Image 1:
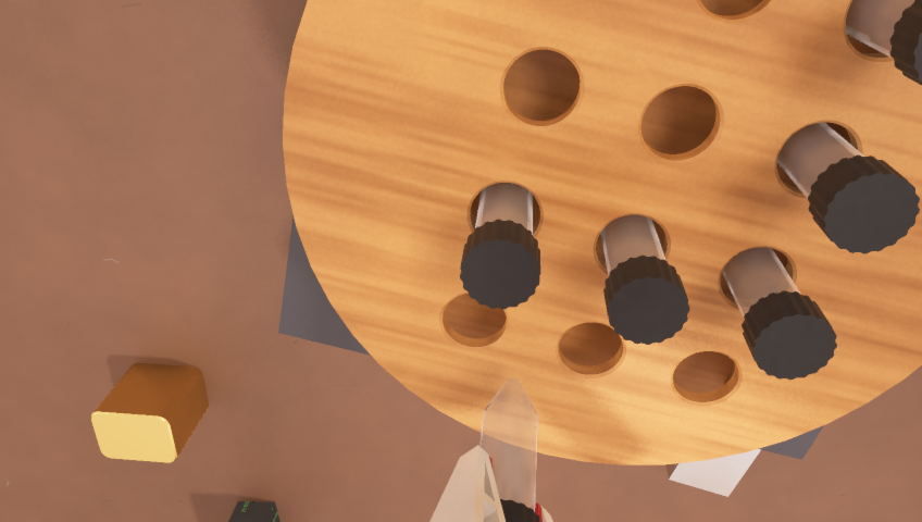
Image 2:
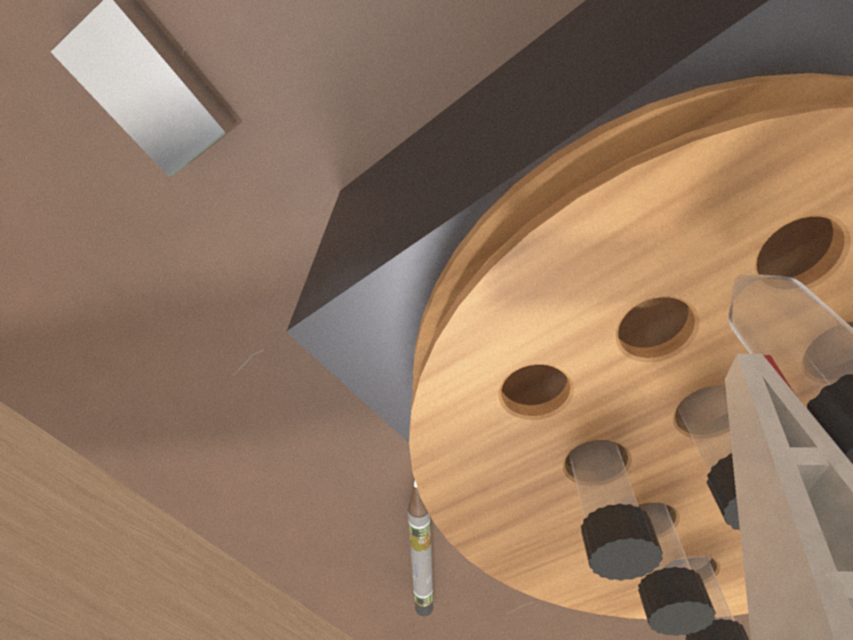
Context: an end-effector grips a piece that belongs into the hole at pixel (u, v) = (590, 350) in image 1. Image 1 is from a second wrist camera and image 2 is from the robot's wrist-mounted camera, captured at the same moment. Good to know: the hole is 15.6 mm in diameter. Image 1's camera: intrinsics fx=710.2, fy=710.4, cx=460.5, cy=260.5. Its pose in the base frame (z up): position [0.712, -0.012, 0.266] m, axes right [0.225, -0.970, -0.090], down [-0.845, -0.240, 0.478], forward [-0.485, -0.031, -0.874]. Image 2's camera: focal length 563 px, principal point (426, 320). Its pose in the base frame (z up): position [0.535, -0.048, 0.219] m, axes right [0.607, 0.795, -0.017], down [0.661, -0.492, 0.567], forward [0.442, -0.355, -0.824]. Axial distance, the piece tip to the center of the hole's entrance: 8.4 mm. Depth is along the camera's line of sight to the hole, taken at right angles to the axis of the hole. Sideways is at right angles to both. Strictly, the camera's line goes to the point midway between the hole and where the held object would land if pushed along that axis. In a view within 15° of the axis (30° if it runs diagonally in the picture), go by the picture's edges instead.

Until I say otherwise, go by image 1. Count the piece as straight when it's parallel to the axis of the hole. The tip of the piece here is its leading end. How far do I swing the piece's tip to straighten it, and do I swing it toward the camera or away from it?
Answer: 6.6°, away from the camera
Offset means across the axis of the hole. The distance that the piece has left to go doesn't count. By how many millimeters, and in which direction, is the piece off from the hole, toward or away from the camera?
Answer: 2.6 mm away from the camera
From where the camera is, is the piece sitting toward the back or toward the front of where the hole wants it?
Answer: back
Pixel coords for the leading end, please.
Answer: (512, 382)
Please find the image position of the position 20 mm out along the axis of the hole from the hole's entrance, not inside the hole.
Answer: (597, 405)
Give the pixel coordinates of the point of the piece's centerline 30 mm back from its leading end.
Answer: (505, 488)
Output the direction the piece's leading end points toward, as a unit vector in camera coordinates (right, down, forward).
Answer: [0.11, -0.58, 0.81]
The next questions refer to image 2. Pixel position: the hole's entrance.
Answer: (657, 330)
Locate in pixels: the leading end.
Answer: (742, 281)
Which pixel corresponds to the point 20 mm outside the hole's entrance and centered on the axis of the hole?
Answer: (693, 396)
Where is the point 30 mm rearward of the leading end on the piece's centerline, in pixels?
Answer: (832, 379)
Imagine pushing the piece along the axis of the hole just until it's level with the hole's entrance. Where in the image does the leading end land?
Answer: (722, 258)
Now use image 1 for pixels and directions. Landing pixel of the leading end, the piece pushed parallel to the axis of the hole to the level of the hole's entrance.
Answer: (513, 360)
